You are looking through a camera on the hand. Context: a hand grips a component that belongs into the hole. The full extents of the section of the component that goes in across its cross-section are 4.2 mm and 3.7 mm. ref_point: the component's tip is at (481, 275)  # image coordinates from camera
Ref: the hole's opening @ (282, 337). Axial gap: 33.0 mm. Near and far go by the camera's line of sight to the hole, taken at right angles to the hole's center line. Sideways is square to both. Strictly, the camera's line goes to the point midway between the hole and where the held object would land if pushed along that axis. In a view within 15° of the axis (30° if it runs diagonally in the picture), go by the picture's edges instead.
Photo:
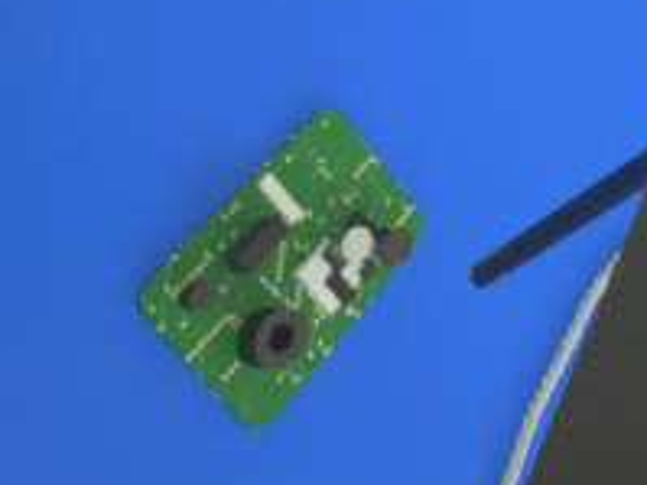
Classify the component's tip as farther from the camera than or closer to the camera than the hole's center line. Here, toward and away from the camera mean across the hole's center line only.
Farther

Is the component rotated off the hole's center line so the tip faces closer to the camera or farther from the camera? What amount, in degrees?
Farther, 17°

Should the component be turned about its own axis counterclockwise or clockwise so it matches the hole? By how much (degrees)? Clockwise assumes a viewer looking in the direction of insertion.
Can't tell exactly from this view: somewhere between 5° clockwise and 26° counterclockwise. A closer look or another angle would help.

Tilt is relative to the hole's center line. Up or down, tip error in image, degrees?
Down 13°

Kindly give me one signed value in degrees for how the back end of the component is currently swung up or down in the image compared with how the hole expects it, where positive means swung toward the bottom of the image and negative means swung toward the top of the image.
-13°
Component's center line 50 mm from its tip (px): (628, 179)
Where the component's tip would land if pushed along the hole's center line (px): (365, 276)
